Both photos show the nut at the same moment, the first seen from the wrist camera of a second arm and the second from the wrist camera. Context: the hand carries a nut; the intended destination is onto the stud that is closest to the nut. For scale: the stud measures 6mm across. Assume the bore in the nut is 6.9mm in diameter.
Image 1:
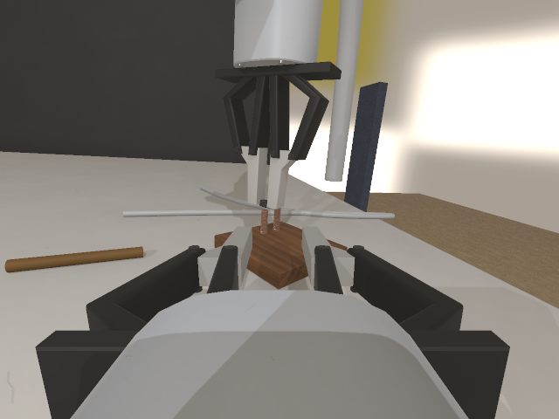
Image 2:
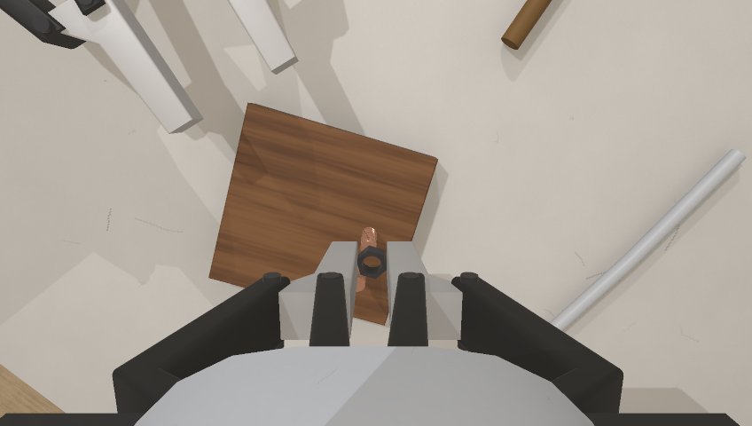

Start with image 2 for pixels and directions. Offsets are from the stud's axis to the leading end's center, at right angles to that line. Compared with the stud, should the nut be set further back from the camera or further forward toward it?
Further forward

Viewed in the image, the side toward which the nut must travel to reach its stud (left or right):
Left

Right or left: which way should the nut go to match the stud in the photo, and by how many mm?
Left, 1.7 mm

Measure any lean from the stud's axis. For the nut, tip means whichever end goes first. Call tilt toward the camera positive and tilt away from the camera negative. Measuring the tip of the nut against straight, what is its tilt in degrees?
+7°

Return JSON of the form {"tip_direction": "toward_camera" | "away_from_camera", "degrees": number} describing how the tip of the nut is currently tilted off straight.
{"tip_direction": "toward_camera", "degrees": 7}

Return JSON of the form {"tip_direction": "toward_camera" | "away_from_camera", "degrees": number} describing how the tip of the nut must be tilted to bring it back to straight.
{"tip_direction": "away_from_camera", "degrees": 7}
